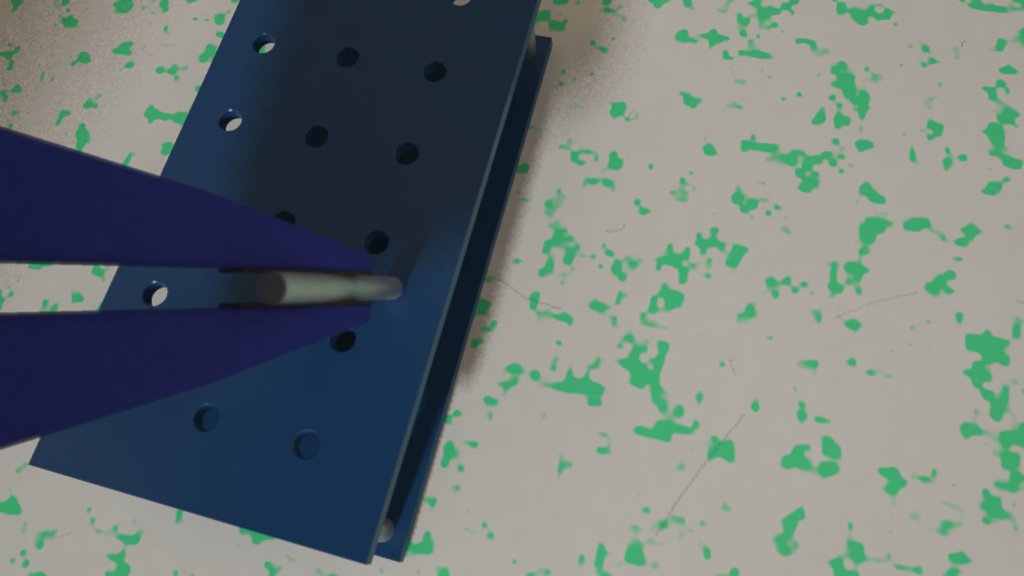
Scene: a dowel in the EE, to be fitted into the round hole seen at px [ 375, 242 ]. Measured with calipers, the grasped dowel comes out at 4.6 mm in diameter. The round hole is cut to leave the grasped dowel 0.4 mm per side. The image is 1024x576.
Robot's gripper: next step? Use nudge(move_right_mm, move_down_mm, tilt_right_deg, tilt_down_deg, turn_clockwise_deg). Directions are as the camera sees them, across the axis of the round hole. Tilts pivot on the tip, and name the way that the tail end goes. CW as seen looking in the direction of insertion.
nudge(-4.5, -11.0, 4, -19, 0)
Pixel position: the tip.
[392, 287]
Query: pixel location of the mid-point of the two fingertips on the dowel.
[361, 287]
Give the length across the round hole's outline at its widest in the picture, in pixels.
25 px
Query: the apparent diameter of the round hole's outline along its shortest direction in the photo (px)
22 px
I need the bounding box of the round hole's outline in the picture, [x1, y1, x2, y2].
[363, 230, 388, 253]
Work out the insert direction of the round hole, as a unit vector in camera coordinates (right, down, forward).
[0.10, 0.33, 0.94]
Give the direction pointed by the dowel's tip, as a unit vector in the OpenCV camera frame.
[0.17, 0.00, 0.99]
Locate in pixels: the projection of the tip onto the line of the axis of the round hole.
[374, 240]
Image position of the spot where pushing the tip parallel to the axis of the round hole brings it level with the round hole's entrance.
[393, 289]
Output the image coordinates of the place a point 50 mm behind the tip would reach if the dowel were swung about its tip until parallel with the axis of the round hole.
[304, 172]
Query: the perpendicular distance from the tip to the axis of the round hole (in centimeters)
1.19 cm
